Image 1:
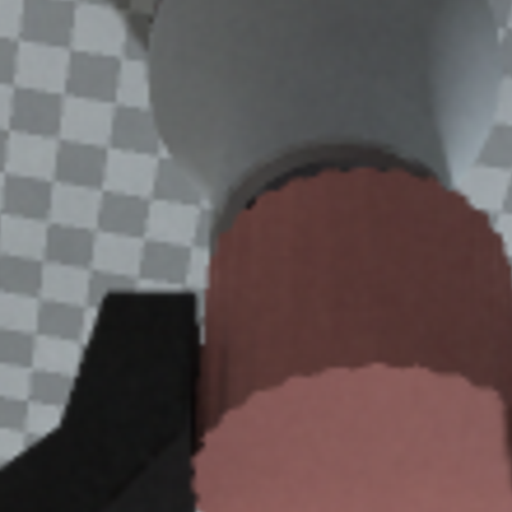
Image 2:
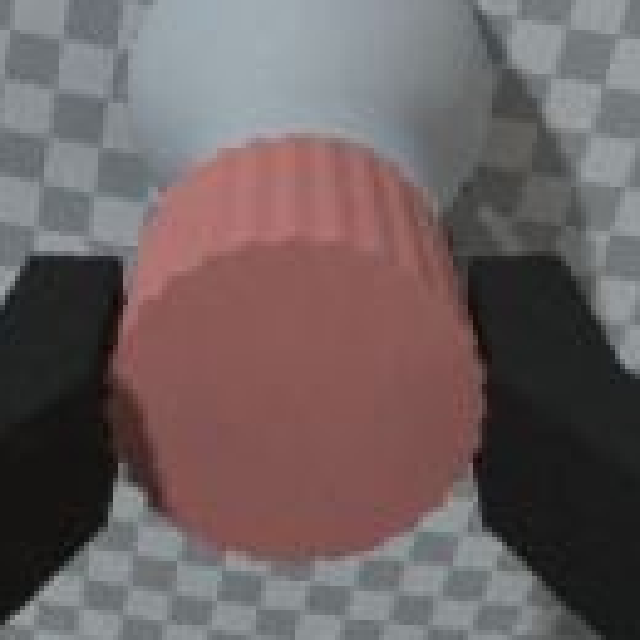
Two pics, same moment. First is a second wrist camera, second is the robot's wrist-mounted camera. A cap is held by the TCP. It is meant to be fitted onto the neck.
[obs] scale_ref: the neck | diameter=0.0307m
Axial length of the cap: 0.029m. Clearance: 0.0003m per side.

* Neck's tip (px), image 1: x=336, y=249
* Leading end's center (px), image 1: x=359, y=287
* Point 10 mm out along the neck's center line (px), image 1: x=340, y=299
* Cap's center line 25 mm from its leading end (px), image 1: x=367, y=453
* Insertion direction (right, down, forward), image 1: [0.00, -0.43, 0.90]
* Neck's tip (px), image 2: x=312, y=250
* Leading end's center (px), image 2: x=293, y=282
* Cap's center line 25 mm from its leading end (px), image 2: x=296, y=390
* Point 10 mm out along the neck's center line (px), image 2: x=313, y=294
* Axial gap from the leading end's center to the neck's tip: 8 mm
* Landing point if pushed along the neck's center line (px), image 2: x=293, y=249
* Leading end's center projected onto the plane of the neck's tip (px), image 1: x=355, y=250
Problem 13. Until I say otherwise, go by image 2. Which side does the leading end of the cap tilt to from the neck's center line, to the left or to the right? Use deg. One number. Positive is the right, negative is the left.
-1
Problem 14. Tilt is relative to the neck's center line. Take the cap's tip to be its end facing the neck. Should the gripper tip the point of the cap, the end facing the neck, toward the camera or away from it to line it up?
Toward the camera
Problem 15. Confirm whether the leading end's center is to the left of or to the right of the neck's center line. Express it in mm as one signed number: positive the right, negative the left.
-2
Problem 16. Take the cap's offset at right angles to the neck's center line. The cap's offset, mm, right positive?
-2 mm
